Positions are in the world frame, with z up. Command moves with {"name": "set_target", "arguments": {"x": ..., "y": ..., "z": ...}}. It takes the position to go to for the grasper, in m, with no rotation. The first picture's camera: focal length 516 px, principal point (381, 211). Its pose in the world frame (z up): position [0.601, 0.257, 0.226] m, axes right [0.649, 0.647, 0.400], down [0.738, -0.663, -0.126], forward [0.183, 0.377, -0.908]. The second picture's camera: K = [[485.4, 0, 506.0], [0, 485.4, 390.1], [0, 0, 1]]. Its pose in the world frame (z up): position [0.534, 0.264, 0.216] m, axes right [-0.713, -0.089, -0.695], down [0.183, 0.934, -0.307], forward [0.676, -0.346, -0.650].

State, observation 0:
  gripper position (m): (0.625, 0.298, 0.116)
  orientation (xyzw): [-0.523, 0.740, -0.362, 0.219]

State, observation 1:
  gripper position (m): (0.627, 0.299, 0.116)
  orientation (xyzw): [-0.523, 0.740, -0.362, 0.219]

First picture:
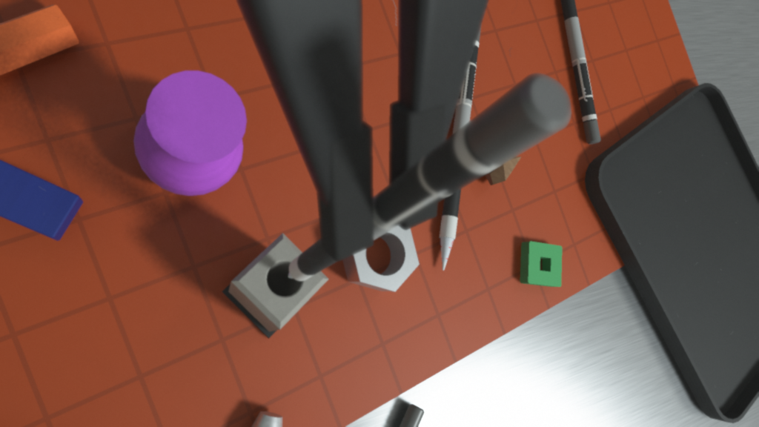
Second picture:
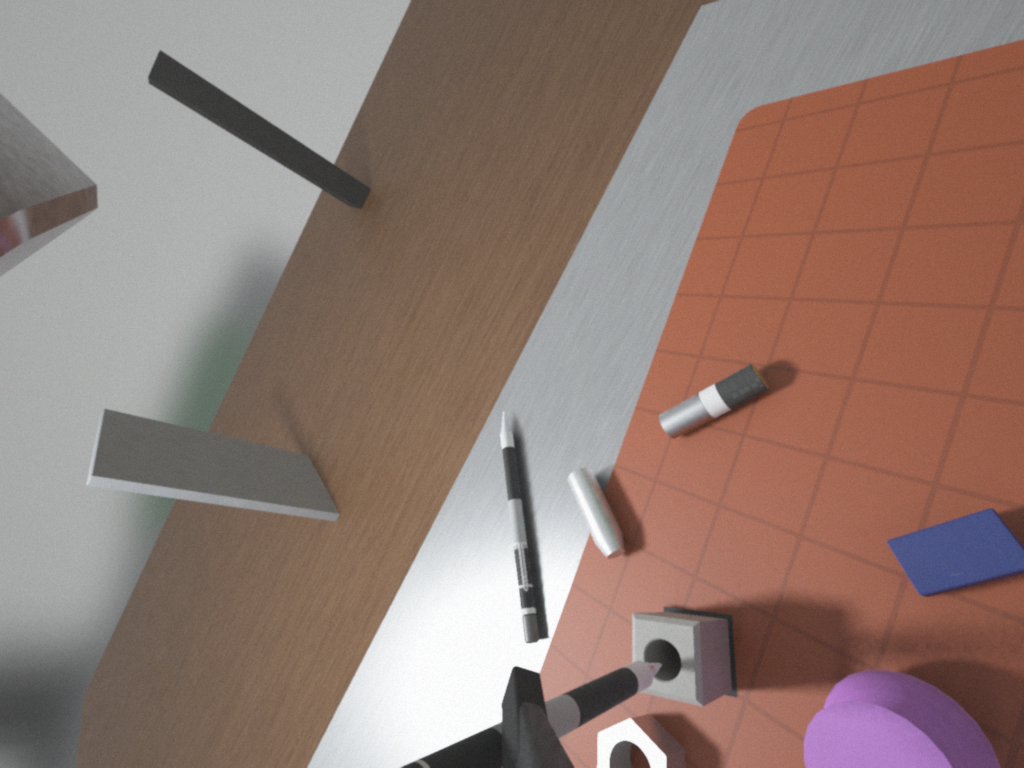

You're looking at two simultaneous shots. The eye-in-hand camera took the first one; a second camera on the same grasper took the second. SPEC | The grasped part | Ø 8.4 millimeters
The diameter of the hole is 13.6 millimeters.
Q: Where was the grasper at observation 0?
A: (0.625, 0.298, 0.116)
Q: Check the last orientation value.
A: [-0.523, 0.740, -0.362, 0.219]
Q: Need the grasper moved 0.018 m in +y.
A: {"name": "set_target", "arguments": {"x": 0.627, "y": 0.317, "z": 0.116}}
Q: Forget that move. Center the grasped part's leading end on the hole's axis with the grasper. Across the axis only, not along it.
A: {"name": "set_target", "arguments": {"x": 0.626, "y": 0.297, "z": 0.116}}
